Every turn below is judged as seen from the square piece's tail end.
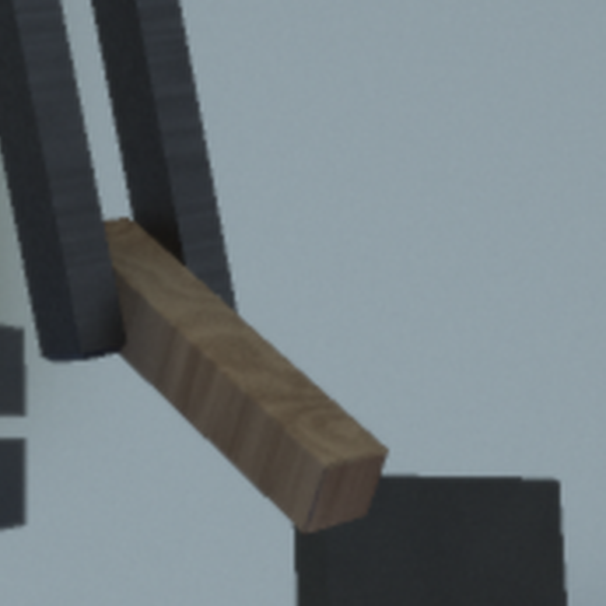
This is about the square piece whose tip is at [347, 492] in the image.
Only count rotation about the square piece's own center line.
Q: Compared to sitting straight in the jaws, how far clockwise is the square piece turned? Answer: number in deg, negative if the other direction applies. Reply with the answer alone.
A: -3.7

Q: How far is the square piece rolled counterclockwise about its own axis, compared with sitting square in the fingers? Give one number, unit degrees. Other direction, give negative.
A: +3.7
